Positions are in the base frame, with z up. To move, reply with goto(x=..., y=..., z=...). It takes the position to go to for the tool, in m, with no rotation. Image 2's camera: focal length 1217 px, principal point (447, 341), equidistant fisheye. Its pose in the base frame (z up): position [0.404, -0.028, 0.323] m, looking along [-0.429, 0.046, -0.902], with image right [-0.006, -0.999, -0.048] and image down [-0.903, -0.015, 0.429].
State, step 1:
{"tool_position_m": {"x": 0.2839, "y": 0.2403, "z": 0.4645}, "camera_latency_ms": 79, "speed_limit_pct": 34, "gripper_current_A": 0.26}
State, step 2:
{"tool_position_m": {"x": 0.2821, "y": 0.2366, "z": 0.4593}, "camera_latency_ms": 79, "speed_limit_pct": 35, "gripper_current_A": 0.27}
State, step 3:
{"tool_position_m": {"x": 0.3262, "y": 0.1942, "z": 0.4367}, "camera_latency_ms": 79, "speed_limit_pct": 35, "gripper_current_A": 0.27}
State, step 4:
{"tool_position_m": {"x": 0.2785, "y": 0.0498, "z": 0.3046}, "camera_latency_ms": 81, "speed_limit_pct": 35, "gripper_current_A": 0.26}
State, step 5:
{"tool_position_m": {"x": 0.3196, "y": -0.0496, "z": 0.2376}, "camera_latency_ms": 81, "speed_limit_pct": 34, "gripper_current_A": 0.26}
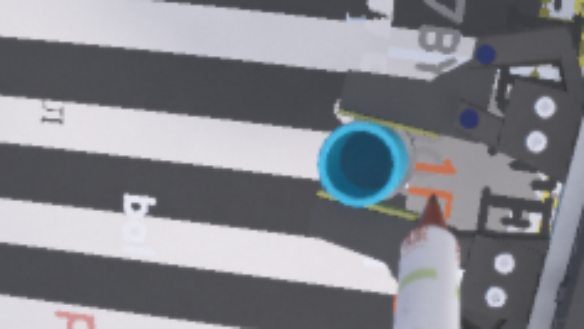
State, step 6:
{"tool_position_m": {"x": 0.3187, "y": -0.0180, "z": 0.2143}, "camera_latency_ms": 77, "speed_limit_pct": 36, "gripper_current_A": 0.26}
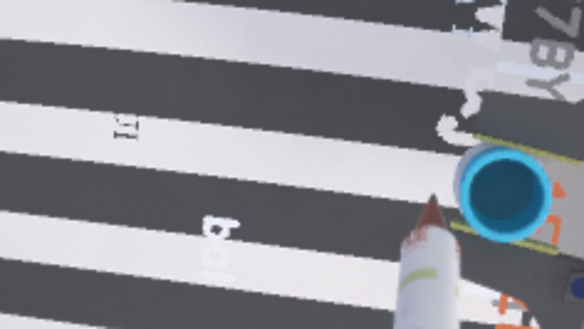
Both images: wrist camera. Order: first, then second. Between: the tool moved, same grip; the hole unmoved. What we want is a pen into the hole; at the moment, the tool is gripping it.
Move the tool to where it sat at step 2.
goto(x=0.2821, y=0.2366, z=0.4593)
